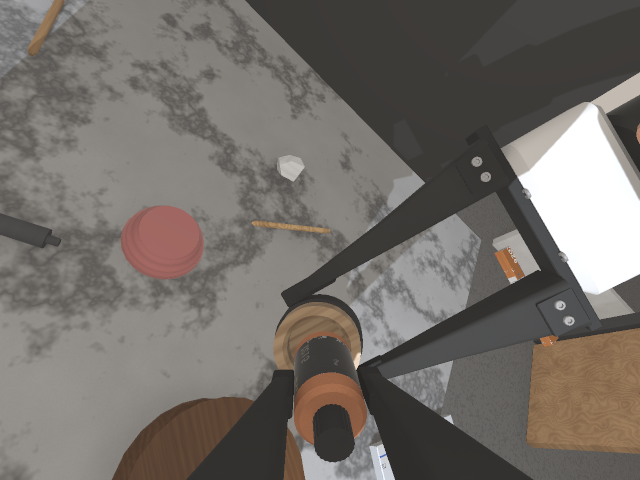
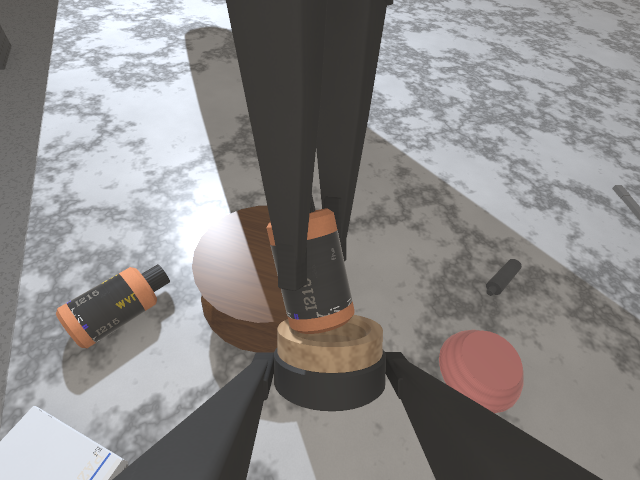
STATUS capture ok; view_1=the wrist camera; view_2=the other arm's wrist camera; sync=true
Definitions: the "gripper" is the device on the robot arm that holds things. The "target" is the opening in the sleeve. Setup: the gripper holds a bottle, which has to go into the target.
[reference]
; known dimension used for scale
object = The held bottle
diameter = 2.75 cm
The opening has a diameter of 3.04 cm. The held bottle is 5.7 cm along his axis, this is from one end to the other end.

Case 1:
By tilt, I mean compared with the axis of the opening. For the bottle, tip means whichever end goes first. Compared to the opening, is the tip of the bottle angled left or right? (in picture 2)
Right.
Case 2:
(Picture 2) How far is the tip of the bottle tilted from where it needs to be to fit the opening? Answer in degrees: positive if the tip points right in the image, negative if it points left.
+13°
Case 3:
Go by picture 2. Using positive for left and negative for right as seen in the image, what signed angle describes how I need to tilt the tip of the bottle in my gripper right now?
13°
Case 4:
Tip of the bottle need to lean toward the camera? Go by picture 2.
Yes
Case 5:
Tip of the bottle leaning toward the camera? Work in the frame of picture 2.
No
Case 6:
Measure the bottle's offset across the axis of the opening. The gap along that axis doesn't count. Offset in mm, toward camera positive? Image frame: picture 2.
2 mm
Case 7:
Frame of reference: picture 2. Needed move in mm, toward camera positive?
-2 mm
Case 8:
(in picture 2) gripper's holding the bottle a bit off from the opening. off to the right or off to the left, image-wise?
to the left
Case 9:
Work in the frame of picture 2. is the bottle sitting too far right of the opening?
no
